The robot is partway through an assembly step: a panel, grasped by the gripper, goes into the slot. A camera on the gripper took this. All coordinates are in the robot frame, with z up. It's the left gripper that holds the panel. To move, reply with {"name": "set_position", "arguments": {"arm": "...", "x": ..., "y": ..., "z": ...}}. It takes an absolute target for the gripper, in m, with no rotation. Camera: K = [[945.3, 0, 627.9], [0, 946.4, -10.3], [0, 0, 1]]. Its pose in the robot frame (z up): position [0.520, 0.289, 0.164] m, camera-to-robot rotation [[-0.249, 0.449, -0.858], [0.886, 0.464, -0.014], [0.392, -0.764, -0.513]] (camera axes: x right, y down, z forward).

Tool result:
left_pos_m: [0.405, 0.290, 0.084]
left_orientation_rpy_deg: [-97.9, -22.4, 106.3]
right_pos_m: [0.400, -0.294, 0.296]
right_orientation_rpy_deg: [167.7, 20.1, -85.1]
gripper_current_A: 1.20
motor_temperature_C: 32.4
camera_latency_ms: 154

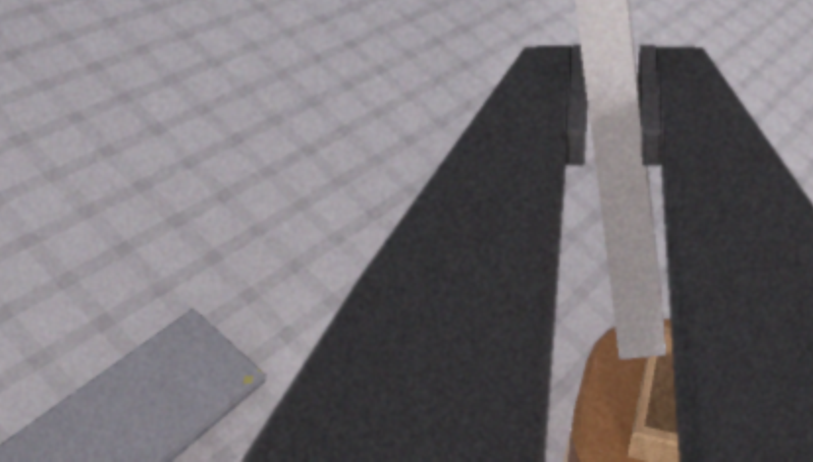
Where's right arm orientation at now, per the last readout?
[167.7, 20.1, -85.1]
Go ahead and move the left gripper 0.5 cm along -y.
{"name": "set_position", "arguments": {"arm": "left", "x": 0.405, "y": 0.285, "z": 0.084}}
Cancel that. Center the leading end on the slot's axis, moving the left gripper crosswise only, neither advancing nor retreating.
{"name": "set_position", "arguments": {"arm": "left", "x": 0.405, "y": 0.297, "z": 0.086}}
